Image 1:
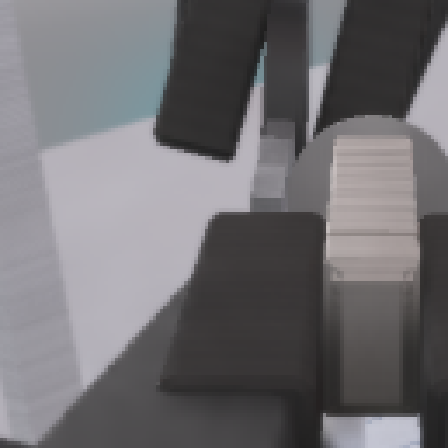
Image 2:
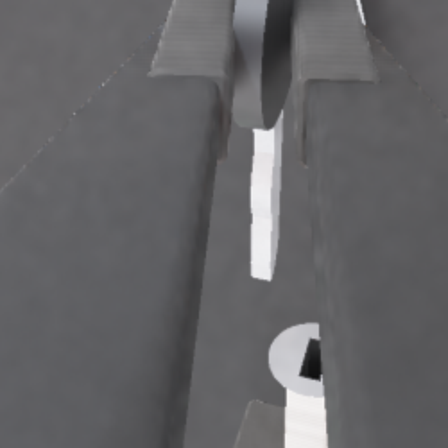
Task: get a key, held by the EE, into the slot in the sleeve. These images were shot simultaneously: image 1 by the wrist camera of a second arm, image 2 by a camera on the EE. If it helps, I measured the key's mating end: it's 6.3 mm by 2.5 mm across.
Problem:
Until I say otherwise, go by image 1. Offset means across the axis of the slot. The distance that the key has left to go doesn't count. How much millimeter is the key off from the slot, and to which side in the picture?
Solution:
8.1 mm to the left
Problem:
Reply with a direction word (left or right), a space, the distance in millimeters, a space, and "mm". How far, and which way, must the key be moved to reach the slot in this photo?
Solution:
right 8.1 mm
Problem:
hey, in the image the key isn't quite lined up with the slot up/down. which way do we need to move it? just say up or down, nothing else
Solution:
up
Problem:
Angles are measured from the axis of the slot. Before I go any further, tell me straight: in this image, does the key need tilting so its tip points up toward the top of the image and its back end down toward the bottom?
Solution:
No
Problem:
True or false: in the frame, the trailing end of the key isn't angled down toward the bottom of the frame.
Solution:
False
